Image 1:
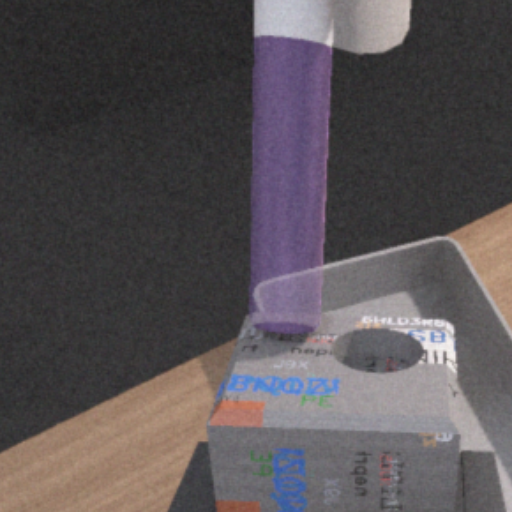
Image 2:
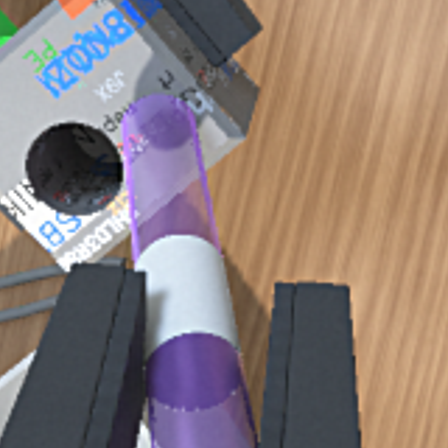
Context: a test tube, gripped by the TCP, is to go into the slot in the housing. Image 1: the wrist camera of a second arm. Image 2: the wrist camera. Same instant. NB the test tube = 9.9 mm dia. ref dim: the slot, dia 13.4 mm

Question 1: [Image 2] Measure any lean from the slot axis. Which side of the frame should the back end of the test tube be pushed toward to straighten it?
Left

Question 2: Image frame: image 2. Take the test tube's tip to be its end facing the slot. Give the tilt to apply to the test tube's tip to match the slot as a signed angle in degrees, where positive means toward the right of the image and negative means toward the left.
+9°

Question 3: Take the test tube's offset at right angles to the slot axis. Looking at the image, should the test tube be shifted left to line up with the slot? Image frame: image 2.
Yes

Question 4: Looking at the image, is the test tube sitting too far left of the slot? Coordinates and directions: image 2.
No

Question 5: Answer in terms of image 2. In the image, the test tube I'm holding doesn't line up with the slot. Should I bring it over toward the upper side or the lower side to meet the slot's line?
lower

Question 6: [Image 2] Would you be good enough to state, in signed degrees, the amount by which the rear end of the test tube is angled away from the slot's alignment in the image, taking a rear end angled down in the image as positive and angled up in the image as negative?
+15°

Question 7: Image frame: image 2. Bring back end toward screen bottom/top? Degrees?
Toward screen top, 15°

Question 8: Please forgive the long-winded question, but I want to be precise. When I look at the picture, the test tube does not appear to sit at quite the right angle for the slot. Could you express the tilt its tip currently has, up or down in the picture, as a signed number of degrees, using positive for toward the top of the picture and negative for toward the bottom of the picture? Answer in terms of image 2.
+15°
